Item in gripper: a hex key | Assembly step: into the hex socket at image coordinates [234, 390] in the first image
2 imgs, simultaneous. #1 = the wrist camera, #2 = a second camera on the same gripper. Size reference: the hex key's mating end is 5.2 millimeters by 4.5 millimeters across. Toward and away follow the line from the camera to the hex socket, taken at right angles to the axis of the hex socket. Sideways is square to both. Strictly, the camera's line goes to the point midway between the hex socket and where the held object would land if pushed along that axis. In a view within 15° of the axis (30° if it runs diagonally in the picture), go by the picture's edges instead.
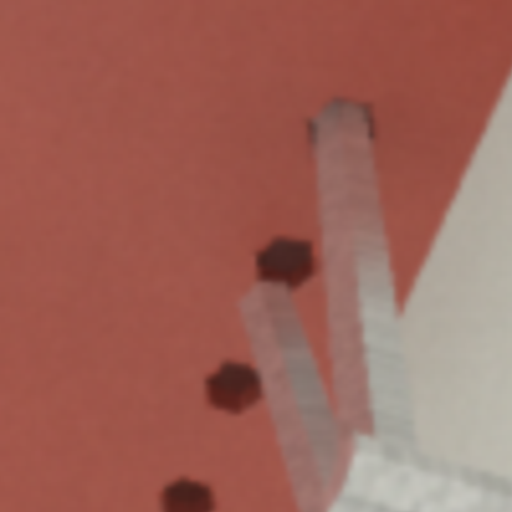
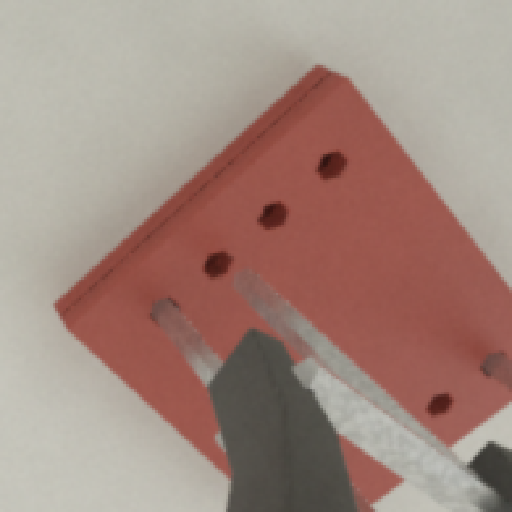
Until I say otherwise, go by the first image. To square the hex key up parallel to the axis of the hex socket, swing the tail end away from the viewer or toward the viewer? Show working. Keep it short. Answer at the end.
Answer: Tip at [266, 304]
30 mm back along its center line: [314, 452]
If it were straight, that would be at [267, 440]
The difference has a component of 14.2 px away from the viewer
At about 11.51 px/mm, that's 14.2 / 11.51 = 1.2 mm
Its tail end leans asin(1.2 / 30) = 2° that way, so its tip points toward the viewer
Answer: Toward
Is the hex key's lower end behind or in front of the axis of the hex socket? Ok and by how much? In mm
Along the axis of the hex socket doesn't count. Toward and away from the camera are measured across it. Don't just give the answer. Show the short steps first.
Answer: The first image: tip at [266, 304], hex socket at [234, 390]
The second image: tip at [244, 280], hex socket at [274, 216]
Let g be the gap along the axis, d the offset away from the first image's camera, and s the offset to the right in the first image
s ≈ 2.8 mm
In the first image it looks -7.8 mm out along the axis: 0.39 g + 0.92 d - 0.02 s = -7.8
In the second image it looks 3.8 mm out along the axis: 0.55 g - 0.17 d - 0.82 s = 3.8
Solving: g = 7.5 mm, d = -11.6 mm
Answer: 11.6 mm in front
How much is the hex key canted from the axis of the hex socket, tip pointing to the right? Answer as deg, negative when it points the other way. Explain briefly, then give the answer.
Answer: Tip at [266, 304]
30 mm back along its center line: [314, 452]
If it were straight, that would be at [267, 440]
The difference has a component of 47.7 px to the right
At about 13.26 px/mm, that's 47.7 / 13.26 = 3.6 mm
Its tail end leans asin(3.6 / 30) = 7° that way, so its tip points to the left
Answer: -7
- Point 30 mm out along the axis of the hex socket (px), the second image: [354, 279]
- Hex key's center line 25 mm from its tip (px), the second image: [295, 329]
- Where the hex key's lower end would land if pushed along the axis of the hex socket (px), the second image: [228, 264]
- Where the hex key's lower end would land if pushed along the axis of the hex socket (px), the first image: [266, 275]
